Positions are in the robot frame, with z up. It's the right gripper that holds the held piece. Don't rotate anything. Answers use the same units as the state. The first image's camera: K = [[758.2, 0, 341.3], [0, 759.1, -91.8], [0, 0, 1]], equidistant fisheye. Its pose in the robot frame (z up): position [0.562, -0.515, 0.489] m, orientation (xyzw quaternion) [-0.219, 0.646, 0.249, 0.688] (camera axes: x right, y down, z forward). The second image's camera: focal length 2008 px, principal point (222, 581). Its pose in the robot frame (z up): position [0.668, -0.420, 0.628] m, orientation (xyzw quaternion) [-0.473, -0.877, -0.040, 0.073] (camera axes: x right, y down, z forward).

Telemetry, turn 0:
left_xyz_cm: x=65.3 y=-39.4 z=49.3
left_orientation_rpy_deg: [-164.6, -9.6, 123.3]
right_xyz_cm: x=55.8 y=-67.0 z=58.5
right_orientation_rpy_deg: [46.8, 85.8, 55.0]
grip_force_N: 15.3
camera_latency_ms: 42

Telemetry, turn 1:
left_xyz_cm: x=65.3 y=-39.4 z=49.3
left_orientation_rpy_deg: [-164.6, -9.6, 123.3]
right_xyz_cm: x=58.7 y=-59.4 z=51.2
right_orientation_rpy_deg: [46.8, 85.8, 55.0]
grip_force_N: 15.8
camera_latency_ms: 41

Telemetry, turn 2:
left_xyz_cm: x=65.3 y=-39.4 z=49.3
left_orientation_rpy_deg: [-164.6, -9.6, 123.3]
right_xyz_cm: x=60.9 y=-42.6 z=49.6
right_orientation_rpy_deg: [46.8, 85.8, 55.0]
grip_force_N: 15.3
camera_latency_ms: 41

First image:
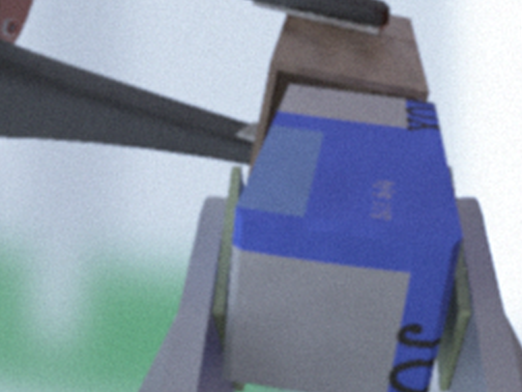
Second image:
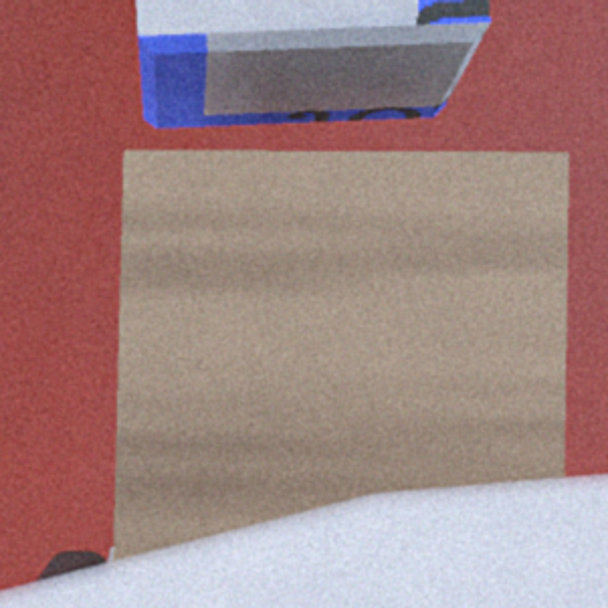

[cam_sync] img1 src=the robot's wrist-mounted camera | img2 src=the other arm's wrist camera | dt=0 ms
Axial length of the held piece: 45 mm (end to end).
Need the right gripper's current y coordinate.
-42.6
